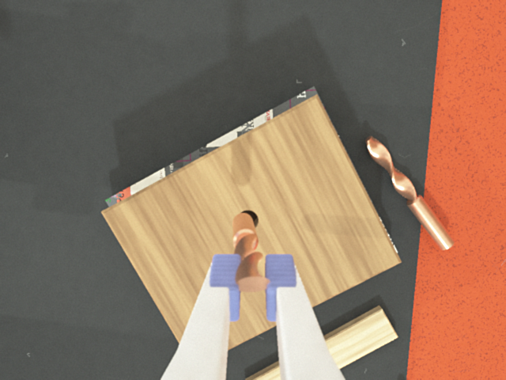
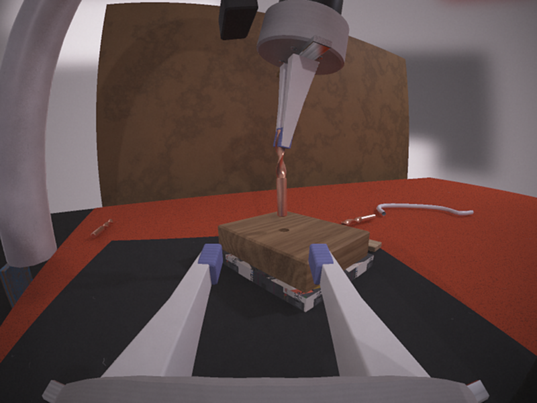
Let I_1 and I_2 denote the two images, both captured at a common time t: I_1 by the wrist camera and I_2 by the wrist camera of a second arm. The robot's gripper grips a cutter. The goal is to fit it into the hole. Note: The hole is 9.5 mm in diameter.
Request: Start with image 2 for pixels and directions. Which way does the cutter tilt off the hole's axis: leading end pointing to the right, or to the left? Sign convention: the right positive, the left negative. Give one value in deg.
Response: 1
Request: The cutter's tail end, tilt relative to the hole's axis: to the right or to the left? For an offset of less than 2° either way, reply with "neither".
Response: neither
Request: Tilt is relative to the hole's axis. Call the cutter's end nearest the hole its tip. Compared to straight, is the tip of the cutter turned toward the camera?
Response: Yes
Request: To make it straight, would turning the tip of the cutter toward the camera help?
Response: No
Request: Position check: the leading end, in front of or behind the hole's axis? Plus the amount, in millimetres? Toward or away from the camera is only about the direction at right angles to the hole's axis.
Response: In front, 2.4 mm
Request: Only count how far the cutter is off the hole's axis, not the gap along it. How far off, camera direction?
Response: 2.4 mm too close to the camera.
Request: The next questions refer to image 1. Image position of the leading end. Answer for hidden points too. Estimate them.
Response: (242, 222)
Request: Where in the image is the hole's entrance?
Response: (247, 220)
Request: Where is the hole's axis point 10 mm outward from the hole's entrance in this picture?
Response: (247, 225)
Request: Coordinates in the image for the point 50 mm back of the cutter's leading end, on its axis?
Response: (248, 258)
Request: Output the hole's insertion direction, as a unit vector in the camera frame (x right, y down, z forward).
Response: [0.00, -0.13, 0.99]
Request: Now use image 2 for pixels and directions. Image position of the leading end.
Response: (282, 216)
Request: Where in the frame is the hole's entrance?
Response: (283, 230)
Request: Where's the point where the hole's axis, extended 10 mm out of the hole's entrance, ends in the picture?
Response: (283, 218)
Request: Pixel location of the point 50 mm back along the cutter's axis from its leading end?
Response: (280, 155)
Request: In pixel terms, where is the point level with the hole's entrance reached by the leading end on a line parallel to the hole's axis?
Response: (282, 231)
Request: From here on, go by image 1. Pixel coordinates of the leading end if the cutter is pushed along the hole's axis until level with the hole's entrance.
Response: (243, 216)
